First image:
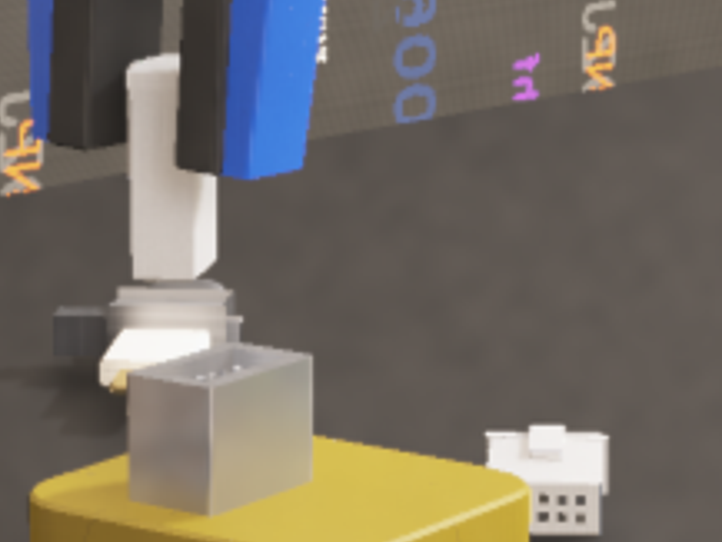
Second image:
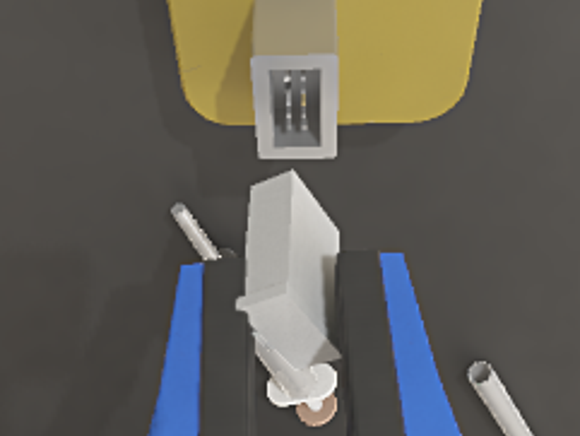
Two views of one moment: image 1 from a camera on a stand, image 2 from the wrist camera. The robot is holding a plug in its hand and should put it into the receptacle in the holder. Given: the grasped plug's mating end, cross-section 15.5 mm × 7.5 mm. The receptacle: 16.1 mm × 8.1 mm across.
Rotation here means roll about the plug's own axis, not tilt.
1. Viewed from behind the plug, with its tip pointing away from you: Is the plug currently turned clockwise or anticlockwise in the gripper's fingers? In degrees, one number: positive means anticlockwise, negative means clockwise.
27

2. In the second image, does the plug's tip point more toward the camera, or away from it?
away

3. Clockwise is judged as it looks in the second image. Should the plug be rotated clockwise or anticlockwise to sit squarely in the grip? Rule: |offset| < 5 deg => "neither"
clockwise

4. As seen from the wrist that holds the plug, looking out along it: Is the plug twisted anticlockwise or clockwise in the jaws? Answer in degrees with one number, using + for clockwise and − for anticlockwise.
-27
